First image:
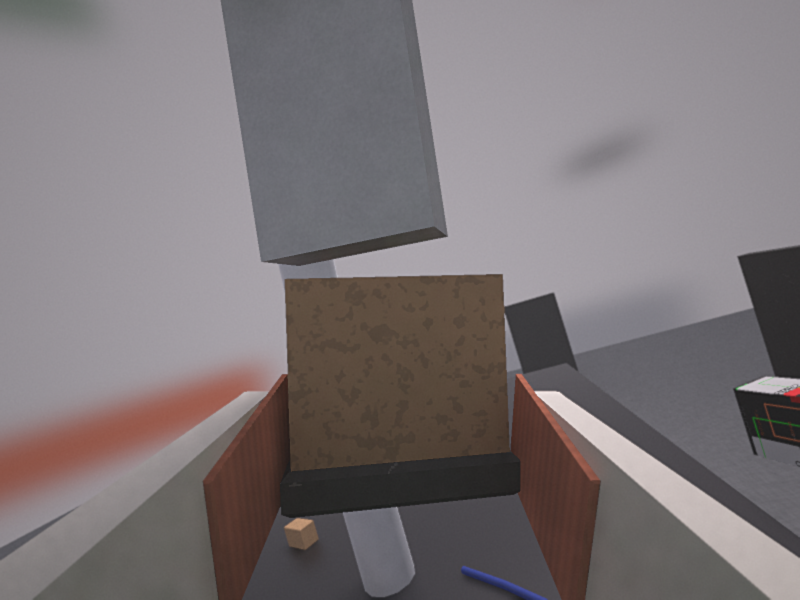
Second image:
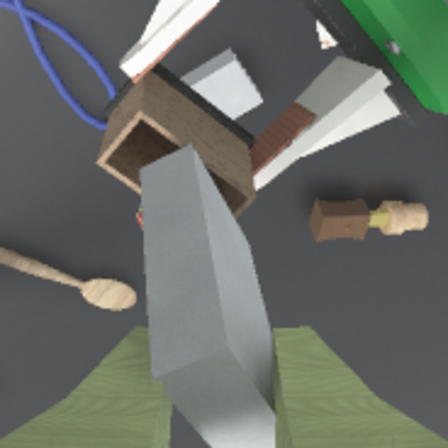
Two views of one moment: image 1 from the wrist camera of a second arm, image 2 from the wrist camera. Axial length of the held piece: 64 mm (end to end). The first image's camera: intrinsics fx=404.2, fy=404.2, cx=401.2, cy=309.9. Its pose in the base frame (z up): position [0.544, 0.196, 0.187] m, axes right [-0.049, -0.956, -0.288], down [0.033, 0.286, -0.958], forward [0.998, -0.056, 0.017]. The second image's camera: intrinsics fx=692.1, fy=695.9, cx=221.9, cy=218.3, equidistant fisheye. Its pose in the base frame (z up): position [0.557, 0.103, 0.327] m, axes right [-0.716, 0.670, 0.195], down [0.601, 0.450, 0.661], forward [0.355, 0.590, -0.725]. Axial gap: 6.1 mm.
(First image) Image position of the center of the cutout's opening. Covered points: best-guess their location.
(391, 280)
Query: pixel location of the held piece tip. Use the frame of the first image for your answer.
(356, 249)
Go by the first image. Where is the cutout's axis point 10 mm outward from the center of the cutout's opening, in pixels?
(389, 228)
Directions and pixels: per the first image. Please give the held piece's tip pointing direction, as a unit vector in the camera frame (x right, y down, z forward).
[0.15, 0.99, 0.01]
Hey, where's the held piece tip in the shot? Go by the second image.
(196, 207)
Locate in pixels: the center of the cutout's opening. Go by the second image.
(177, 180)
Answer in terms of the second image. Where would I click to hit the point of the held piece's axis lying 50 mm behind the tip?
(222, 358)
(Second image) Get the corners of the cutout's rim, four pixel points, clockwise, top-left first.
(141, 118), (248, 198), (210, 237), (104, 162)
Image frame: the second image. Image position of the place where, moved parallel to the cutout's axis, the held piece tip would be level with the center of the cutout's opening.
(196, 195)
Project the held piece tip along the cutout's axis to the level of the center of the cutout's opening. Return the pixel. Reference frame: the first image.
(358, 281)
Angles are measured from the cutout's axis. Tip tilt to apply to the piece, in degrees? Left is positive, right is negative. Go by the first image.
+7°
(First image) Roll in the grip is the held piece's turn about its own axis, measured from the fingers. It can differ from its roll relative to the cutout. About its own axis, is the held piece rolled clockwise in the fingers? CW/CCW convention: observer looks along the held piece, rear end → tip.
no
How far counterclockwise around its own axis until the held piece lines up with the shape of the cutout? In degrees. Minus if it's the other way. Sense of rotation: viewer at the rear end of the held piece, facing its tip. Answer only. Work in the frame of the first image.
+24
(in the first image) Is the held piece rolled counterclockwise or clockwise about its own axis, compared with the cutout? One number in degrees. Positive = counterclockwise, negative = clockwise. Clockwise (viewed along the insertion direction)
-24
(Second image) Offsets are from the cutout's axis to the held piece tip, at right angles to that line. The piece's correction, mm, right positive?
-4.9 mm
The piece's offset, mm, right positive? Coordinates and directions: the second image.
4.9 mm
